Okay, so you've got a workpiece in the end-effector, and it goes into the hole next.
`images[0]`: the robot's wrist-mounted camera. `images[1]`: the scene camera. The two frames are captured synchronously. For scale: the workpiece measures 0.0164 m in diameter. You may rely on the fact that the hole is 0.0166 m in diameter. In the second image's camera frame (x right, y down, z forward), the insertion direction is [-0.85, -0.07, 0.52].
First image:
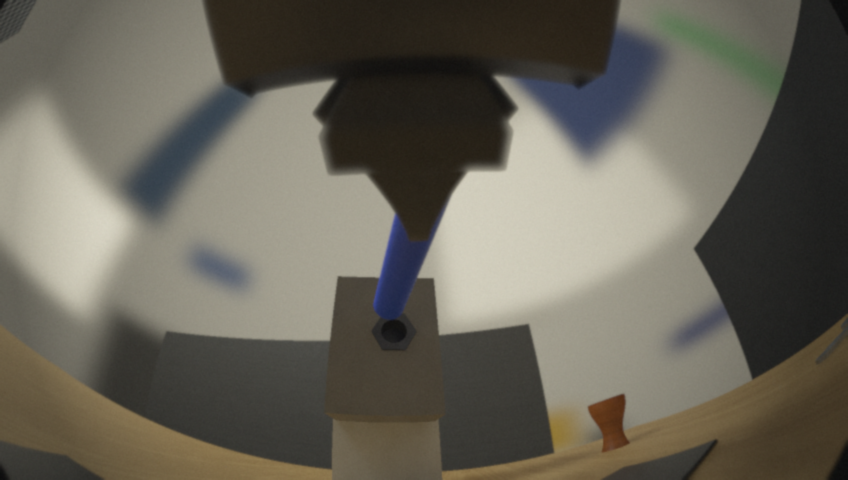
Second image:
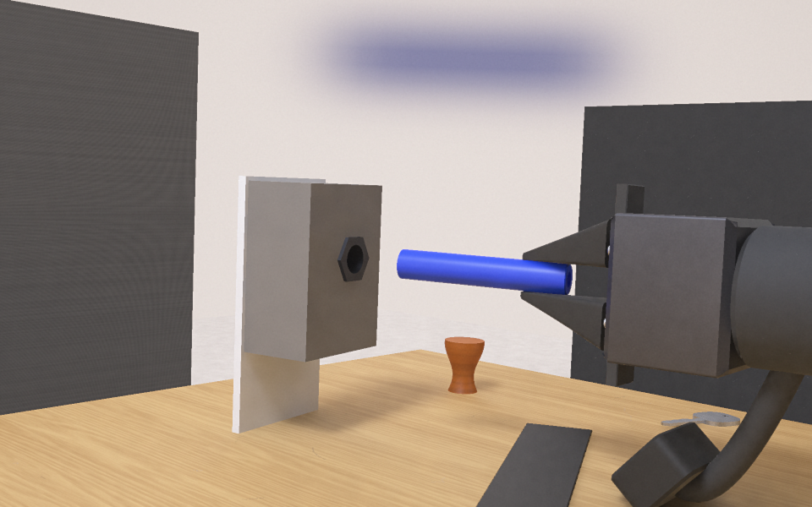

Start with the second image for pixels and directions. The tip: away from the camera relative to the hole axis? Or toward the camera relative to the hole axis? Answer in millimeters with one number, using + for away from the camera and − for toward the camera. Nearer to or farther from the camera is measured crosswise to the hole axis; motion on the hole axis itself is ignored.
-3.4

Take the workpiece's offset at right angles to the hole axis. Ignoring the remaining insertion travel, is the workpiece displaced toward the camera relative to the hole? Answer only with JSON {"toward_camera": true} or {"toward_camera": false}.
{"toward_camera": true}

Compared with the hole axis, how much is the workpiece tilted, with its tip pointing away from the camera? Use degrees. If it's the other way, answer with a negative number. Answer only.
-8
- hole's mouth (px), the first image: [394, 330]
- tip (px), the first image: [388, 305]
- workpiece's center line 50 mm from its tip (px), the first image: [407, 249]
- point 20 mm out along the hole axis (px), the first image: [394, 317]
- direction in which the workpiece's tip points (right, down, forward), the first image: [-0.23, 0.64, 0.74]
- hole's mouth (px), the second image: [355, 259]
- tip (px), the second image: [402, 263]
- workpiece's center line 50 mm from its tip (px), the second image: [489, 272]
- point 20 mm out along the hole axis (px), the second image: [384, 261]
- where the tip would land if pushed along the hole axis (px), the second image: [351, 259]
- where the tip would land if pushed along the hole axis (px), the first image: [388, 330]

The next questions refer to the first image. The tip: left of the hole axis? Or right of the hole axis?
left

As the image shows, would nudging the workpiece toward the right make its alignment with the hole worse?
No
